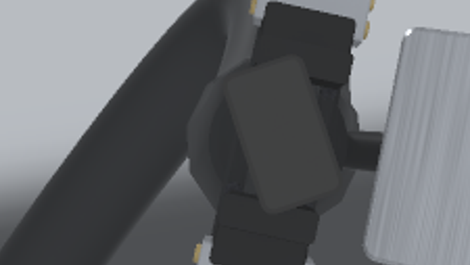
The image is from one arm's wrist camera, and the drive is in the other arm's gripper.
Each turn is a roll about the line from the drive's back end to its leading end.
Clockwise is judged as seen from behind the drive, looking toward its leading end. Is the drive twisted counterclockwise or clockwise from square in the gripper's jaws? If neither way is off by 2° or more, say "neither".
clockwise
